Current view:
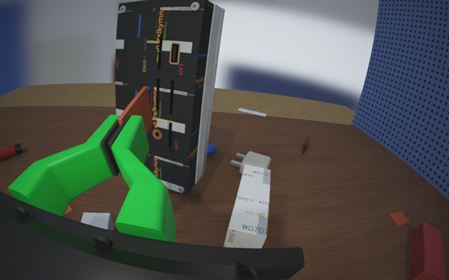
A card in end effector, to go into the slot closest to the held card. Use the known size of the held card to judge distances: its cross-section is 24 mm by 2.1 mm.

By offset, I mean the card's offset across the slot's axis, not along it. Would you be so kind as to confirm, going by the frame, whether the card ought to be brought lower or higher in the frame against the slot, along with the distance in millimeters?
Lower, 1.8 mm

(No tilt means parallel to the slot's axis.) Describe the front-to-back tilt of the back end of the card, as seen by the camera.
Leaning toward the camera

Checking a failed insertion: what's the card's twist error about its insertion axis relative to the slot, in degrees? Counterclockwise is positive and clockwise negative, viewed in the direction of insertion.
3.1°

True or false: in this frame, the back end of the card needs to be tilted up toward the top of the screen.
True

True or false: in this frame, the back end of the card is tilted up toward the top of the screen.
False
